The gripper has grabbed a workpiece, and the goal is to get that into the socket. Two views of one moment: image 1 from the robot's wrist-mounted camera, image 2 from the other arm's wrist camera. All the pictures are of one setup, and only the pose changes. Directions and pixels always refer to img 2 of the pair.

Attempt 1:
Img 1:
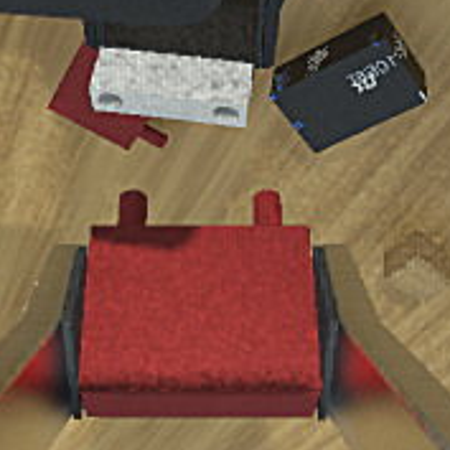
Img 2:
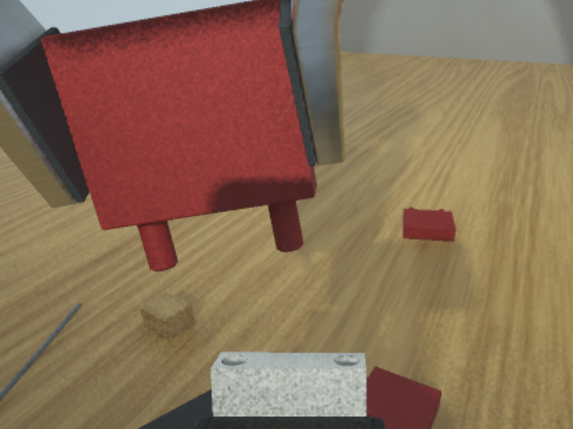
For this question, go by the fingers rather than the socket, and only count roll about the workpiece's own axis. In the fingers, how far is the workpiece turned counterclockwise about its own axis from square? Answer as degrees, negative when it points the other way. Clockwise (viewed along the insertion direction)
0
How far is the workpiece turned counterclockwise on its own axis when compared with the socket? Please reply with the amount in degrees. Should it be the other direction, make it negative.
0
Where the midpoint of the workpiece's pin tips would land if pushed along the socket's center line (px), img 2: [232, 379]

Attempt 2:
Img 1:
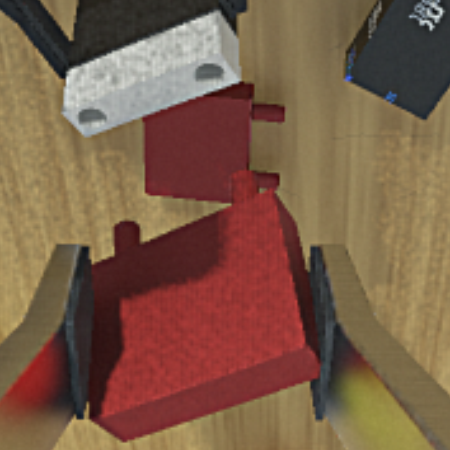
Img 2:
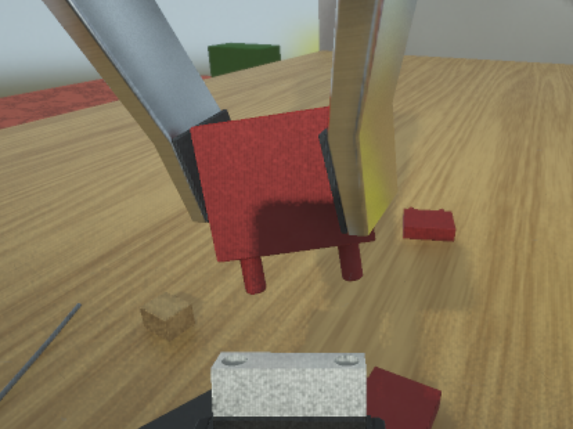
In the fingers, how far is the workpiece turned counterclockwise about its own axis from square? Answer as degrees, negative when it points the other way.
27
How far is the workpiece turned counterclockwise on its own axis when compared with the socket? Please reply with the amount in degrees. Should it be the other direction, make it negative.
-1
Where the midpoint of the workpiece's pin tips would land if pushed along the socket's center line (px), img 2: [305, 331]
